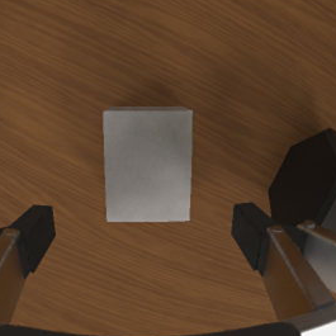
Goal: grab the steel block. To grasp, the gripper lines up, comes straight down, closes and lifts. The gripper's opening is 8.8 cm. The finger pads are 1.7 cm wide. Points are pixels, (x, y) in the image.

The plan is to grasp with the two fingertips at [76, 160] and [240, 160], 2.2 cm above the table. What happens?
It's held firmly, and lifts cleanly.
